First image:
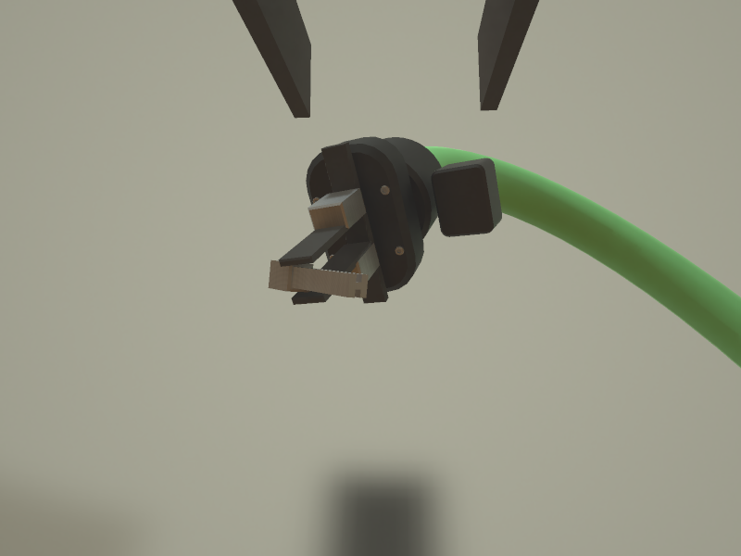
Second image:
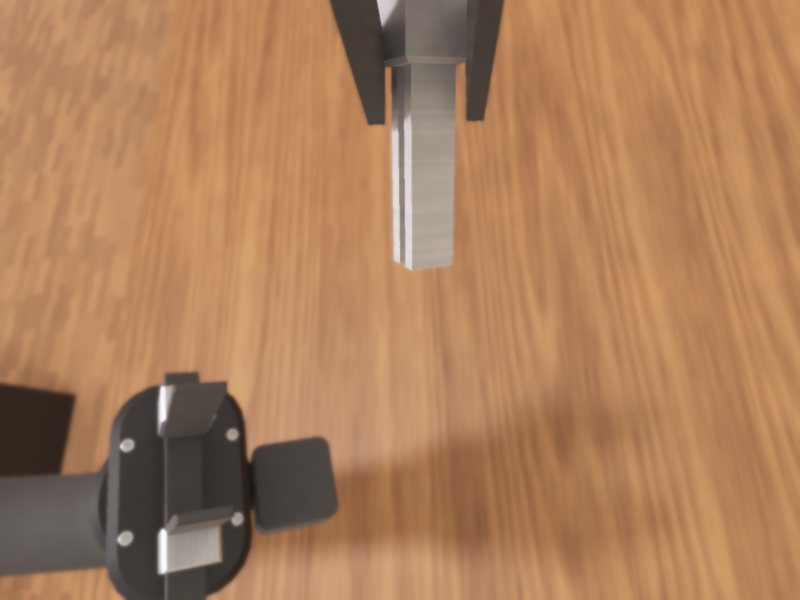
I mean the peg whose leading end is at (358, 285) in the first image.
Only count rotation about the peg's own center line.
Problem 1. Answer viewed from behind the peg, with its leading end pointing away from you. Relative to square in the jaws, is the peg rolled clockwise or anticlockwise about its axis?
anticlockwise
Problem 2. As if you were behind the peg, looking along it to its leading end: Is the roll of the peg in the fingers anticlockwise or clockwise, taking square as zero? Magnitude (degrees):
28 degrees anticlockwise
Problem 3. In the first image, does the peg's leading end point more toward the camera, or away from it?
toward
